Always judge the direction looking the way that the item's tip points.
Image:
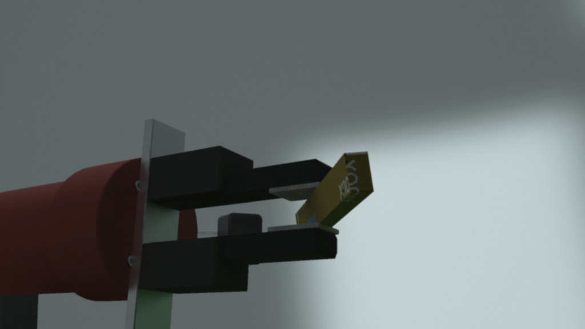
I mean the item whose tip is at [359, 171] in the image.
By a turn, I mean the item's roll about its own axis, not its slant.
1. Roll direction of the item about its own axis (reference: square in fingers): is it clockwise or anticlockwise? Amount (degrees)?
8° clockwise
